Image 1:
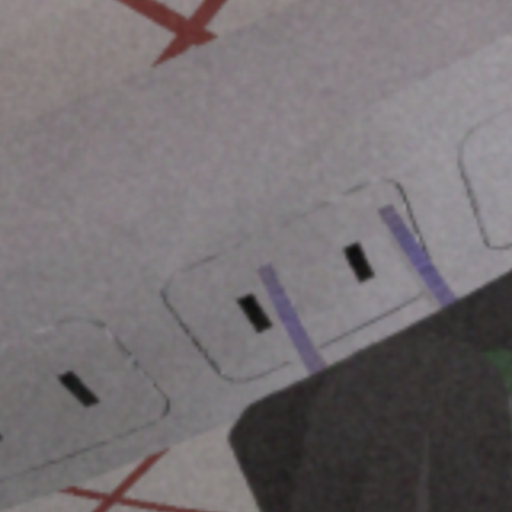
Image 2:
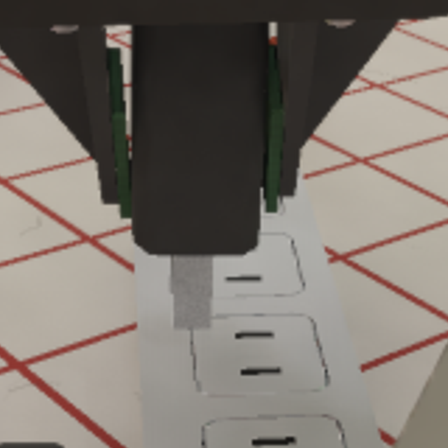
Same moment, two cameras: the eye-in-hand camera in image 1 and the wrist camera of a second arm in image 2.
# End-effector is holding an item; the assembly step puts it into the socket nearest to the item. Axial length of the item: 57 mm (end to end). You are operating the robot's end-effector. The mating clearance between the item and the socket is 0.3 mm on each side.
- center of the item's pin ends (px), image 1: (331, 252)
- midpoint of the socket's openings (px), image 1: (307, 288)
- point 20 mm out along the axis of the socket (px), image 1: (384, 425)
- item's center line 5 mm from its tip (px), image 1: (352, 288)
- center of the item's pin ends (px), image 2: (189, 310)
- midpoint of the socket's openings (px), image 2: (257, 352)
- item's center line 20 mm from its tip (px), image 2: (192, 201)
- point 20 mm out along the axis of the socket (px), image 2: (257, 247)
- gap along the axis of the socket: 6.7 mm
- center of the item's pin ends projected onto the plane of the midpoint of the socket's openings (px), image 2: (190, 344)
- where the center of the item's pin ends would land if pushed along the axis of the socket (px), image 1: (307, 209)
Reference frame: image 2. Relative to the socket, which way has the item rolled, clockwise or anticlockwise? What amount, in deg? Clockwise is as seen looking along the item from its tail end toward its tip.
0 deg
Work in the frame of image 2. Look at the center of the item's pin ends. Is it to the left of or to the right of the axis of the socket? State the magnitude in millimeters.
11.5 mm left
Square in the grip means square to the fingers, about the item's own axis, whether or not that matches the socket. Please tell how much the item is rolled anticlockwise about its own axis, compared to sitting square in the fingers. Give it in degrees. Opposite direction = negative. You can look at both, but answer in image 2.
0
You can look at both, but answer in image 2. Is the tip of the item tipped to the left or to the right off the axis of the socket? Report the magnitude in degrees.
3 deg left
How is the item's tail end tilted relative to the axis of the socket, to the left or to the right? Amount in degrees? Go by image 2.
3 deg right
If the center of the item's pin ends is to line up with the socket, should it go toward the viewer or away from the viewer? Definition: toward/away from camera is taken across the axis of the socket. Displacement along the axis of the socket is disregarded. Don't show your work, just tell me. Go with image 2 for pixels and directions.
toward
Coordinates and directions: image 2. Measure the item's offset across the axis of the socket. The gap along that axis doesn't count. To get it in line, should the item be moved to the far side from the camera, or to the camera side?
To the camera side, 3.2 mm.
